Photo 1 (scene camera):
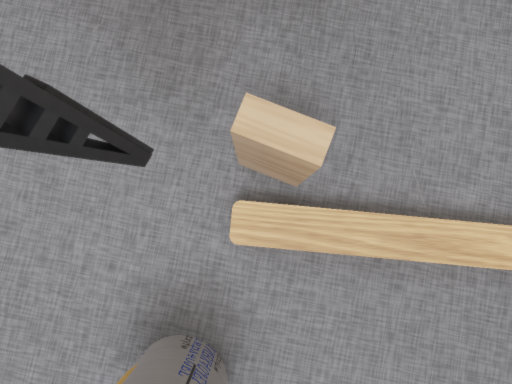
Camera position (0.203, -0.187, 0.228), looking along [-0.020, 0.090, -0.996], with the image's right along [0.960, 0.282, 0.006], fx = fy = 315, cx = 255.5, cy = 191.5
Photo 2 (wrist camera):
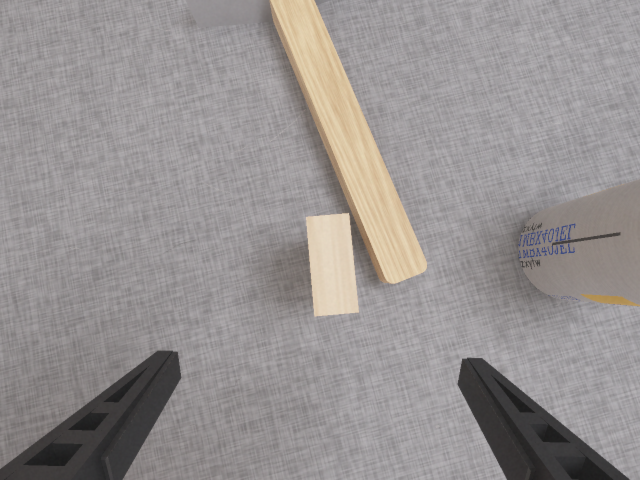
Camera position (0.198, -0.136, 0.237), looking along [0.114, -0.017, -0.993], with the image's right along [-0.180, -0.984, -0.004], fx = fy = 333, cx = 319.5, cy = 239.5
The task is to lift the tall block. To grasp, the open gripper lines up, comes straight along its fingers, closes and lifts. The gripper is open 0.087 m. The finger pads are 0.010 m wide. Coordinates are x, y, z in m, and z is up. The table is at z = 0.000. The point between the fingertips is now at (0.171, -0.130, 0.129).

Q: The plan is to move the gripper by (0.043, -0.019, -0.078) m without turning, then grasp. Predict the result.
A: It's held firmly, and lifts cleanly.

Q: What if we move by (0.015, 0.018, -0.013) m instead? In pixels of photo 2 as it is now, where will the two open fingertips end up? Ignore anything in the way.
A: (139, 322) and (383, 327)

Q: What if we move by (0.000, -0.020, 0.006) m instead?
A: (237, 356) and (532, 364)
